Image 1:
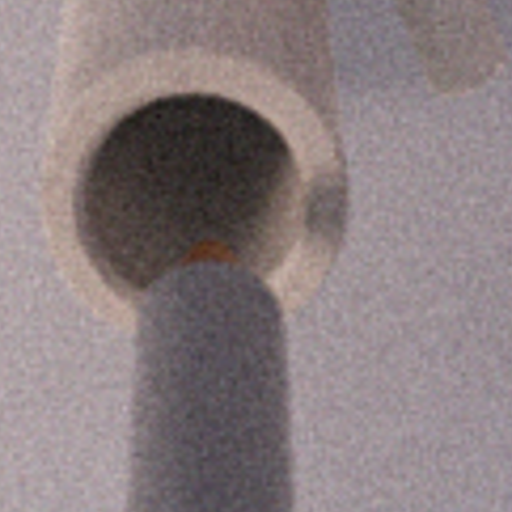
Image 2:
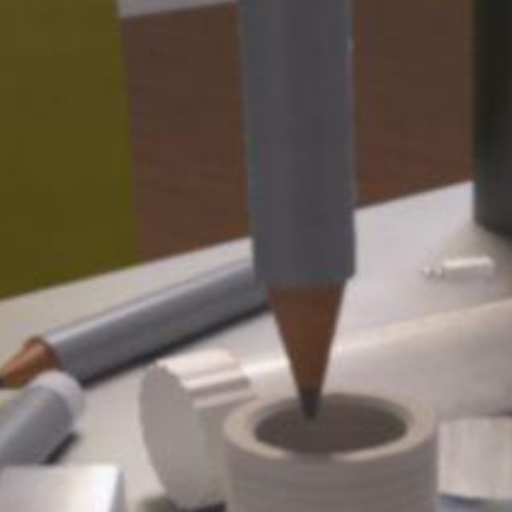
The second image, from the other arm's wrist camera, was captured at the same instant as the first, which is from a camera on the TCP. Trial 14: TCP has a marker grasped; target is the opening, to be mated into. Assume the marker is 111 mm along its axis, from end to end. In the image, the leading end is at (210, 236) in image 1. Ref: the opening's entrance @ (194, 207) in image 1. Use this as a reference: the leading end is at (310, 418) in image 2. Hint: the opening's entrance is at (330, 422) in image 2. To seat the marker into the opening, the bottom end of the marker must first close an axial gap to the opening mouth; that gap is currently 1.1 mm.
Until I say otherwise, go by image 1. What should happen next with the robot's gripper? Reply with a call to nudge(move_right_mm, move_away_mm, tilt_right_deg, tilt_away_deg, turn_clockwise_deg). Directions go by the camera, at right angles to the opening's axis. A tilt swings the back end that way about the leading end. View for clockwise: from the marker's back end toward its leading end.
nudge(-1.5, -2.4, 0, 0, 0)
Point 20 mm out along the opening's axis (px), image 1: (193, 305)
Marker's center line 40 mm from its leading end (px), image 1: (210, 453)
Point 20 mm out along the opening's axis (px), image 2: (325, 274)
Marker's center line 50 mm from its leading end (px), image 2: (294, 19)
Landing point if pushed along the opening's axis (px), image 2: (311, 425)
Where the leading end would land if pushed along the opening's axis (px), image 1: (210, 231)
